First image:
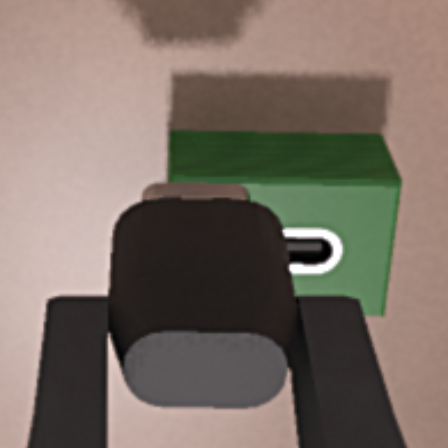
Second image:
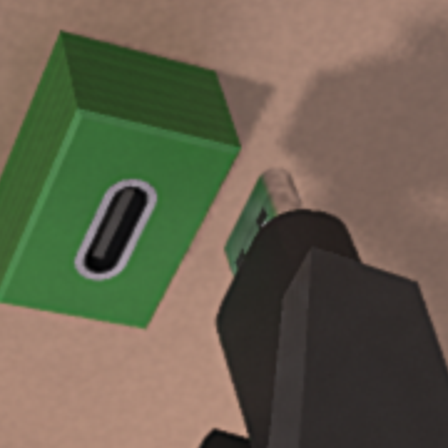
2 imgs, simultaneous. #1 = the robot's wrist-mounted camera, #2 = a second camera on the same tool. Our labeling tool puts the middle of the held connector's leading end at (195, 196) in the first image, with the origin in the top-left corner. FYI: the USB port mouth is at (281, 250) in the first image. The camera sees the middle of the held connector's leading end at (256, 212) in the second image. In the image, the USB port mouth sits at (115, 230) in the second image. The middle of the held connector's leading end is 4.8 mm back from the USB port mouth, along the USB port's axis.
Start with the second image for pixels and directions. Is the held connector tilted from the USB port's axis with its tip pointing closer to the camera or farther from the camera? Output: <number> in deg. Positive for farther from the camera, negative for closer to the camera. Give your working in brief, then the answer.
If it were straight, the held connector would be seen about 42° from end-on
It's seen about 41° from end-on
Its tail end leans 42 - 41 = 1° closer to the camera, so its tip points farther from the camera
Answer: 1
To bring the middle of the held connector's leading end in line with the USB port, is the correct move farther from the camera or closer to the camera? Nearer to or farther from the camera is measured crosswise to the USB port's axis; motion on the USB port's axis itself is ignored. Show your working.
The second image: tip at (256, 212), USB port at (115, 230)
The first image: tip at (195, 196), USB port at (281, 250)
Let g be the gap along the axis, d the offset away from the second image's camera, and s the offset to the right in the second image
s ≈ 10.1 mm
In the second image it looks 0.9 mm out along the axis: 0.66 g + 0.75 d - 0.05 s = 0.9
In the first image it looks -5.5 mm across the axis (right is positive): 0.94 d - 0.33 s = -5.5
Solving: g = 4.7 mm, d = -2.3 mm
Answer: Farther
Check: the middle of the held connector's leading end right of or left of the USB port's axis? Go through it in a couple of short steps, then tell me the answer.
Tip at (256, 212), USB port at (115, 230)
Gap along the axis ≈ 4.8 mm
Pushed straight in, it lands at (242, 170)
Its miss has a component of 139.0 px right
Scale that way ≈ 13.79 px/mm
Offset = 139.0 / 13.79 = 10.1 mm
Answer: Right
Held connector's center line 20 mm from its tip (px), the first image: (202, 329)
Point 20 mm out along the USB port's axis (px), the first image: (311, 382)
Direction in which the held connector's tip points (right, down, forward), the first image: [0.03, -0.49, 0.87]
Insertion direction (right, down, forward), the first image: [0.00, -0.49, 0.87]
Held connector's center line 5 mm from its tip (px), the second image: (273, 258)
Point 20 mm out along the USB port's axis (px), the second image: (161, 431)
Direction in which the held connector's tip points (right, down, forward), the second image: [-0.19, -0.68, 0.71]
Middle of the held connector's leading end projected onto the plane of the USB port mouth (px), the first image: (192, 170)
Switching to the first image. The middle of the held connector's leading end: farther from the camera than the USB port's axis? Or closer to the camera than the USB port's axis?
Closer
